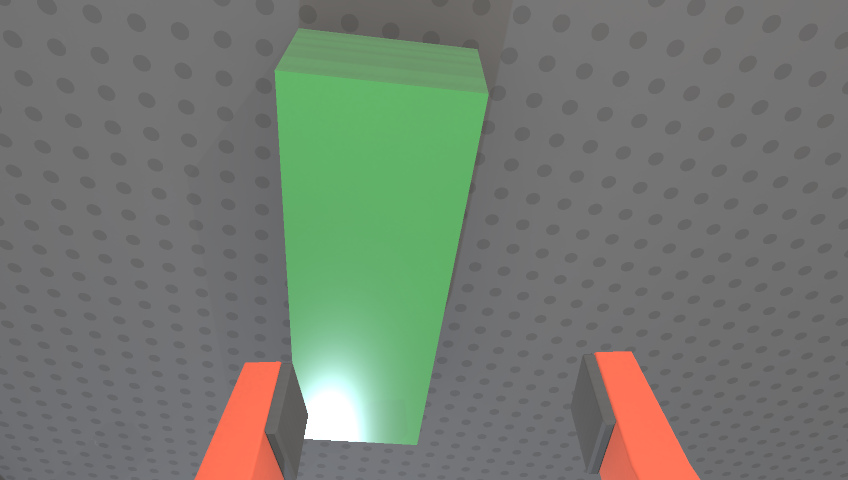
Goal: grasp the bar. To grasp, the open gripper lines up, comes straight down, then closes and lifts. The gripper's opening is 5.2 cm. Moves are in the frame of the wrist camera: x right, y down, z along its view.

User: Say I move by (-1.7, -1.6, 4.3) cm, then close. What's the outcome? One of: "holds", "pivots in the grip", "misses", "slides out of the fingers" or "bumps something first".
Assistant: holds

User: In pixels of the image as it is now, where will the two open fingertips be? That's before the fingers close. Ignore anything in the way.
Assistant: (276, 284) and (467, 278)

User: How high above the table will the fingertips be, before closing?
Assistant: 1.2 cm

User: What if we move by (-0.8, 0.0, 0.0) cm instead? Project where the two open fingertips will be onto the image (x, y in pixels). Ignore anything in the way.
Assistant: (260, 388) and (533, 381)

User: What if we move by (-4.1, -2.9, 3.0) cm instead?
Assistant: (166, 237) and (375, 229)
